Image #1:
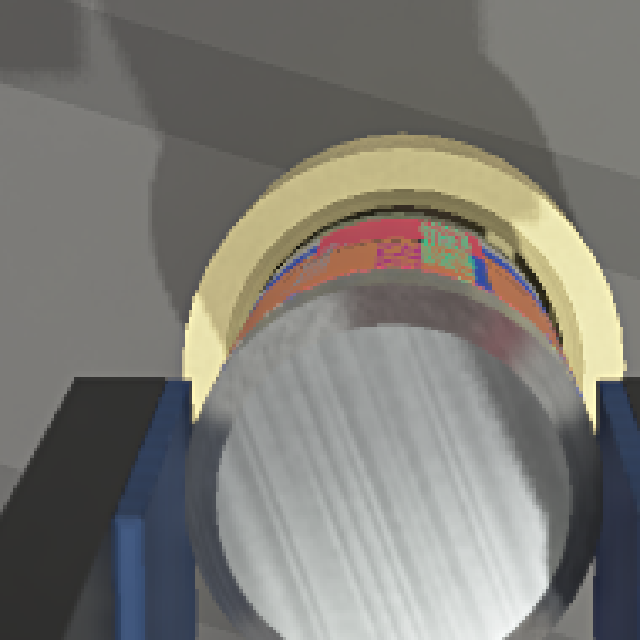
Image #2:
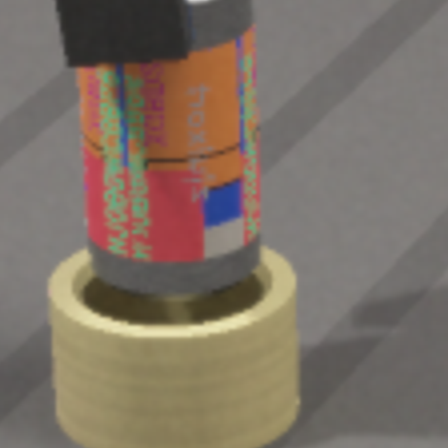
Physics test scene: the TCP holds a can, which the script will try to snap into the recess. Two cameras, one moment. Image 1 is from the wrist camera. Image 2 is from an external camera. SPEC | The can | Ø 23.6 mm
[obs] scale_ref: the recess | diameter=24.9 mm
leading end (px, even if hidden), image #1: [399, 364]
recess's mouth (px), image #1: [403, 368]
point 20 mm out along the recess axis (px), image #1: [402, 416]
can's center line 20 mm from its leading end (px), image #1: [397, 413]
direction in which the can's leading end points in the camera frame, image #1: [0.00, -0.07, 1.00]
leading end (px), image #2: [176, 270]
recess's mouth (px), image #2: [172, 282]
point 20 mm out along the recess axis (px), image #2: [166, 150]
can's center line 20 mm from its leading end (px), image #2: [170, 138]
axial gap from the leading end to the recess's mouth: 1.7 mm
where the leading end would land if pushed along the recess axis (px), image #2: [176, 282]
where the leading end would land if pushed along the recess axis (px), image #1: [399, 361]
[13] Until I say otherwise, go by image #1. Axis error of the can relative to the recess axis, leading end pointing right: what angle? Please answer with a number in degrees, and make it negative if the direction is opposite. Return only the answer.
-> 0
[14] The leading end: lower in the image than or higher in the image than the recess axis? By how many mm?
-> 0.6 mm higher
